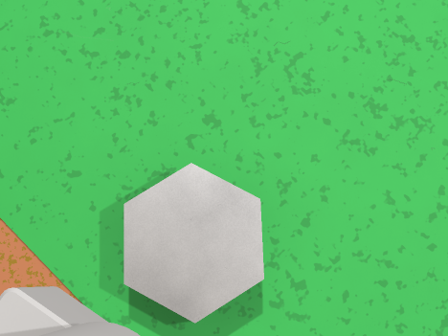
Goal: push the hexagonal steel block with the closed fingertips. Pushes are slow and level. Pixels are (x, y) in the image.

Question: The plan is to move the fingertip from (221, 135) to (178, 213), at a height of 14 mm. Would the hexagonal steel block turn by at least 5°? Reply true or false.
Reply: true

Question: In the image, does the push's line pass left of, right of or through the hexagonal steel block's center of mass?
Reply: Left of it

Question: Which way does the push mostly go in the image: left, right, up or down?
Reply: down
